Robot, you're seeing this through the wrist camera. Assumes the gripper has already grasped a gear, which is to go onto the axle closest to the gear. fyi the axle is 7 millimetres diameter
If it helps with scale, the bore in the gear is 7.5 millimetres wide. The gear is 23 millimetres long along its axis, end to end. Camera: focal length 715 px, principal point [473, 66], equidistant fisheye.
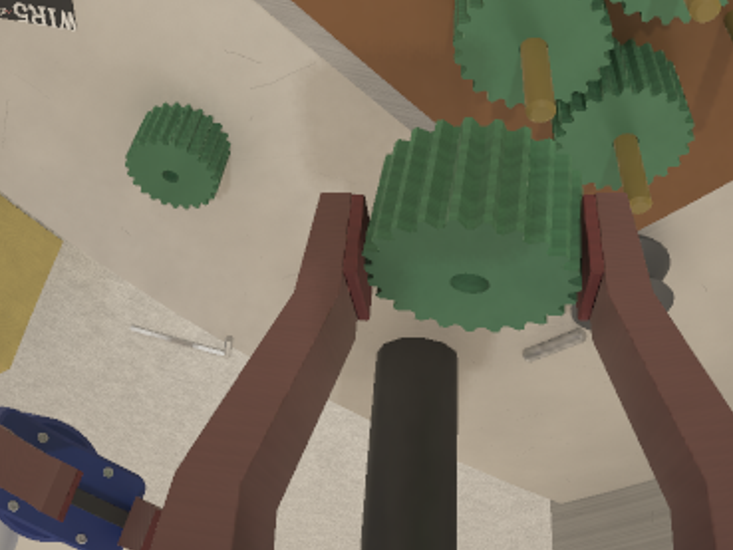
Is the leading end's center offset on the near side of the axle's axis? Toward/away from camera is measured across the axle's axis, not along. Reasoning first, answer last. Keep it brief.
Leading end at [482, 185], axle at [541, 114]
Gap along the axis ≈ 21.8 mm
Pushed straight on, it lands at [481, 114]
Its miss has a component of 3.7 px to the near side
Scale that way ≈ 3.29 px/mm
Offset = 3.7 / 3.29 = 1.1 mm
Answer: Yes
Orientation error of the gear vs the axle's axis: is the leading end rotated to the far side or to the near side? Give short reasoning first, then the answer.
If it were straight, the gear would be seen about 48° from end-on
It's seen about 53° from end-on
Its rear end leans 53 - 48 = 5° to the far side, so its leading end points to the near side
Answer: Near side
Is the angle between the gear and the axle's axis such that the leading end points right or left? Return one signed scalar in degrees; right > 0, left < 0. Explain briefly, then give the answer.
Leading end at [482, 185]
20 mm back along its center line: [471, 270]
If it were straight, that would be at [482, 265]
The difference has a component of 12.2 px left
At about 5.4 px/mm, that's 12.2 / 5.4 = 2.3 mm
Its rear end leans asin(2.3 / 20) = 7° that way, so its leading end points right
Answer: 7
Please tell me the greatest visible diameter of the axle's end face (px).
21
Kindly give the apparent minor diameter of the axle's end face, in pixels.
15
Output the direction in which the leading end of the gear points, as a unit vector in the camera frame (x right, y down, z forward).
[0.11, -0.68, 0.73]
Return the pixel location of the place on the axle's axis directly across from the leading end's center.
[548, 185]
